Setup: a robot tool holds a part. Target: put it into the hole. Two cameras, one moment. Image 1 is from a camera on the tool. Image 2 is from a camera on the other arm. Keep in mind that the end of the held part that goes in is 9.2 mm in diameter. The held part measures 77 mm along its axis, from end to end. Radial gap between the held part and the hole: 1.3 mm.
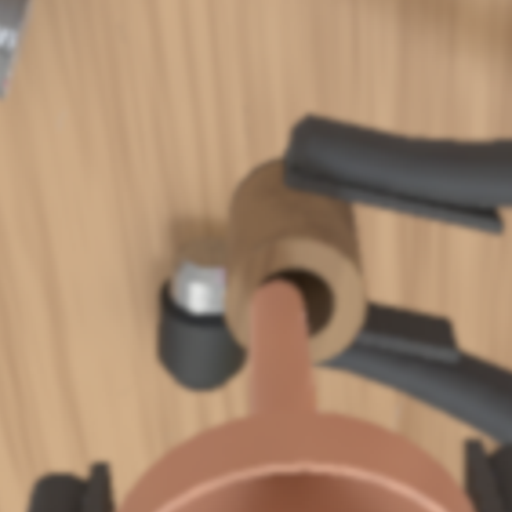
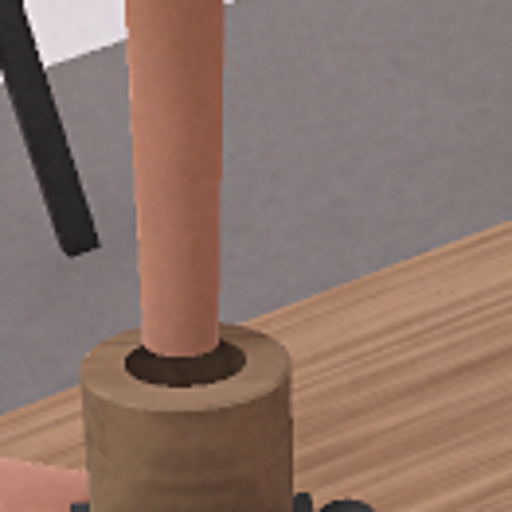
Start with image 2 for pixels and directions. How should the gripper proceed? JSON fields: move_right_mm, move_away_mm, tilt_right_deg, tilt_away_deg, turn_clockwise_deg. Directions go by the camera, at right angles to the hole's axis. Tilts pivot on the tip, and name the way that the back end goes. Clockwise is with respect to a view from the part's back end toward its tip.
{"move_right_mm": 0.3, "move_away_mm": -2.6, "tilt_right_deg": -1, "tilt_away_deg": 1, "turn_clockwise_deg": 0}
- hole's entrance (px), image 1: [295, 304]
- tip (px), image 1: [276, 305]
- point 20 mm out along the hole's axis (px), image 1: [297, 370]
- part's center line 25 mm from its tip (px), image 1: [282, 387]
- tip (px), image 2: [181, 341]
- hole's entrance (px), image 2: [185, 361]
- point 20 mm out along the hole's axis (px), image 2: [176, 160]
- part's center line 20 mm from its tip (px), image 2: [177, 143]
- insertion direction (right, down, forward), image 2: [0.04, 0.88, 0.47]
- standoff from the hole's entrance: 1 mm
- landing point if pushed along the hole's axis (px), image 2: [181, 350]
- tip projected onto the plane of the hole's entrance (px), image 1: [276, 302]

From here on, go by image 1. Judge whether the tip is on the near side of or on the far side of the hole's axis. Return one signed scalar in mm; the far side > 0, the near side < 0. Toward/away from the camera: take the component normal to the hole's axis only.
0

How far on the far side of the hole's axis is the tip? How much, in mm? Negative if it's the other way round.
0

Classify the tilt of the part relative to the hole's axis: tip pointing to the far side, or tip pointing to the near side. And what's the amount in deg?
1° to the far side
